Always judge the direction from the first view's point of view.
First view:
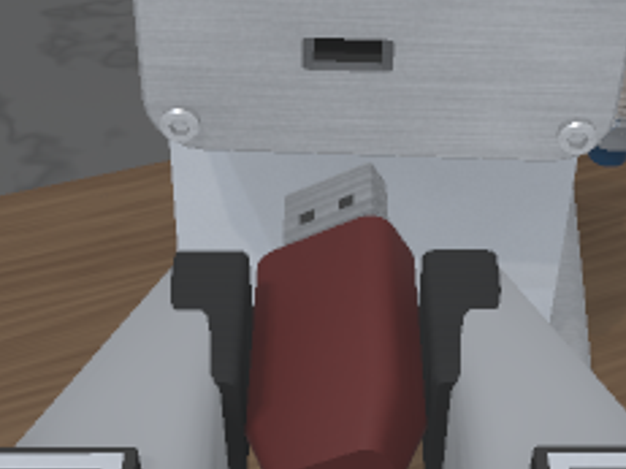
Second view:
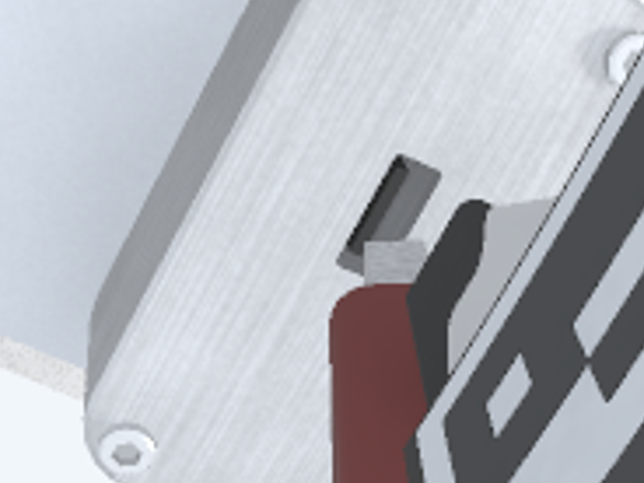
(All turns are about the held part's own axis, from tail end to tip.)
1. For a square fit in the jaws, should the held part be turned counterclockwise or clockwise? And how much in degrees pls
28 deg clockwise
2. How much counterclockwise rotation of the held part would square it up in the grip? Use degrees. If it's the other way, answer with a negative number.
-28
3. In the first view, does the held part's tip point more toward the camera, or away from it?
Away
